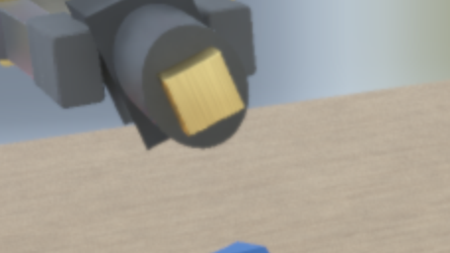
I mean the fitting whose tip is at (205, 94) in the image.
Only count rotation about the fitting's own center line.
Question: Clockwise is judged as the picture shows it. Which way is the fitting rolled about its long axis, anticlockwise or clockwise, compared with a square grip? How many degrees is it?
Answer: anticlockwise, 18°
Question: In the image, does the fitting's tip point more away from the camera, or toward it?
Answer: toward
